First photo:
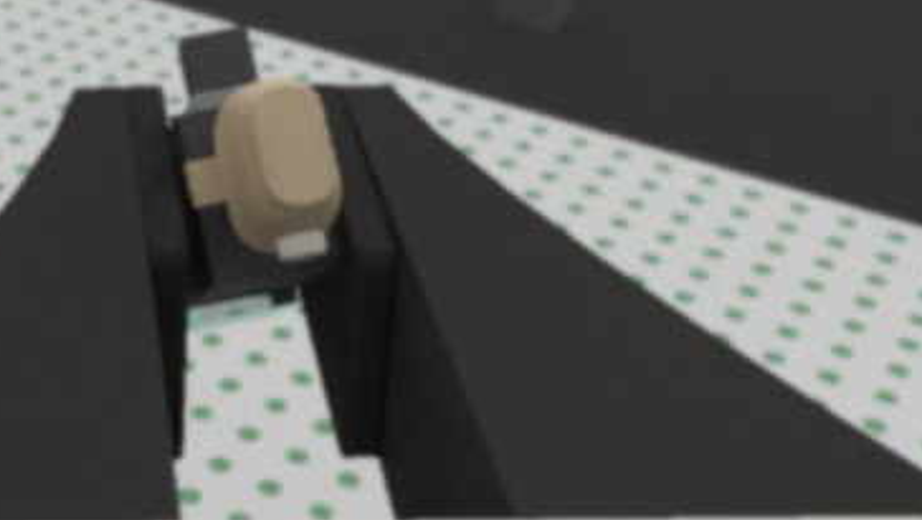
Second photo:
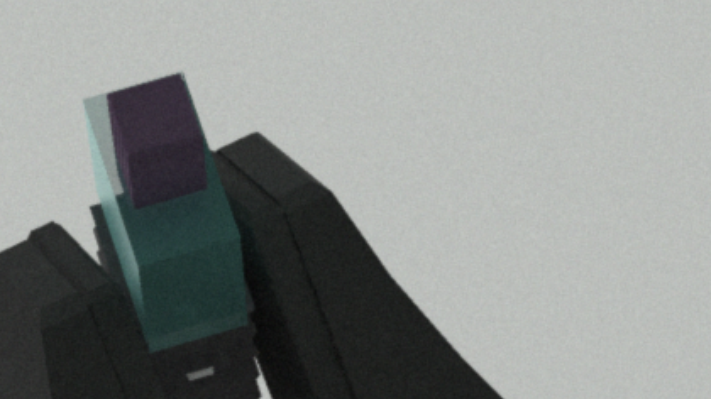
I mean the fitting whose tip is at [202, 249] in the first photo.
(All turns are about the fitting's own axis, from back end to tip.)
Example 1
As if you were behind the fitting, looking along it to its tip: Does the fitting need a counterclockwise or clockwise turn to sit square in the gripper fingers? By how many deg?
10° clockwise
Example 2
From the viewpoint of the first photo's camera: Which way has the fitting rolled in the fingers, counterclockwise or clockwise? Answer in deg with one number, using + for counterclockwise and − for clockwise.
10
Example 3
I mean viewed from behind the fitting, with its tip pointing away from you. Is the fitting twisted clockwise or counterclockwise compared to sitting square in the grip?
Counterclockwise
